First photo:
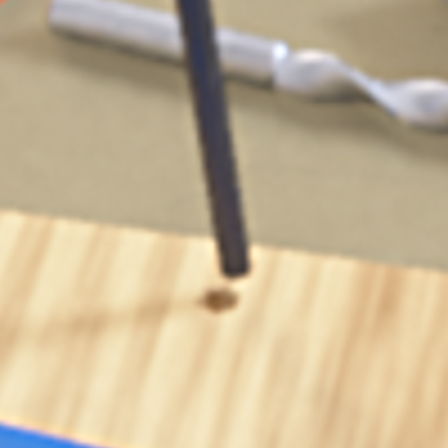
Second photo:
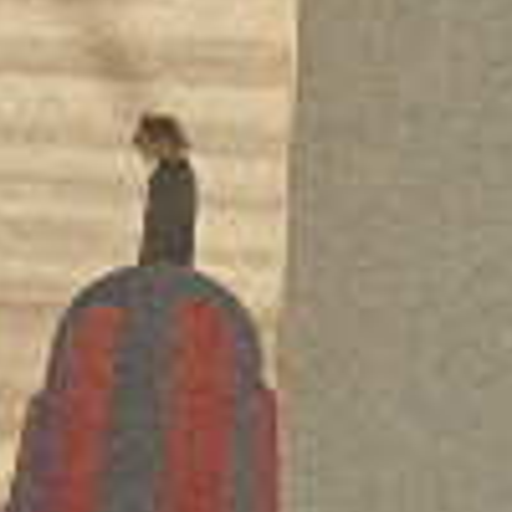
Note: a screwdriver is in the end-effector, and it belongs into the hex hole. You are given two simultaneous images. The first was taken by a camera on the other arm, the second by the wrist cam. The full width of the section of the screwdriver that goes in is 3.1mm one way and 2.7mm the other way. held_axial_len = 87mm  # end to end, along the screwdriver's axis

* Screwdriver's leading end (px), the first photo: (236, 273)
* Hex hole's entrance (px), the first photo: (218, 298)
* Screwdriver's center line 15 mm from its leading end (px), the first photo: (214, 131)
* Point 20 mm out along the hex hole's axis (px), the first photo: (225, 117)
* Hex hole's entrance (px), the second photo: (158, 142)
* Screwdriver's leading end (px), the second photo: (173, 177)
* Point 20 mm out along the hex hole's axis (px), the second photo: (128, 282)
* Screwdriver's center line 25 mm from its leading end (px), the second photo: (163, 290)
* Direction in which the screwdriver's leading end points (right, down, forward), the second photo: [0.03, -0.23, 0.97]
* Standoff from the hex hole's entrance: 2.2 mm
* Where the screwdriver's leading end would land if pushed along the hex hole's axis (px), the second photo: (176, 163)
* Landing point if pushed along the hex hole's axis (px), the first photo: (236, 292)
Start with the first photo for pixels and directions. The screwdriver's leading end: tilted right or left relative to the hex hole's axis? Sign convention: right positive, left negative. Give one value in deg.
9.7
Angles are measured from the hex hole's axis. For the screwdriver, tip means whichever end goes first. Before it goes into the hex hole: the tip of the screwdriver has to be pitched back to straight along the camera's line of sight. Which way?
Away from the lens
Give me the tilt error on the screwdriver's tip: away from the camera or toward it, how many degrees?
Toward the camera, 4.6°
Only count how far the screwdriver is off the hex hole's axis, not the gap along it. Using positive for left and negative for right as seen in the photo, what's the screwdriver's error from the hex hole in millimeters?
-1.6 mm
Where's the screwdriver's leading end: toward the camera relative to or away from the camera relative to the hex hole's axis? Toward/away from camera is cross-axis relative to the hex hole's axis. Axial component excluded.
Away
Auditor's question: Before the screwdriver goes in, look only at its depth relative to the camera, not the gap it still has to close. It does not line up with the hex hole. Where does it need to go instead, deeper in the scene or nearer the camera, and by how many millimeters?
Nearer the camera, 1.0 mm
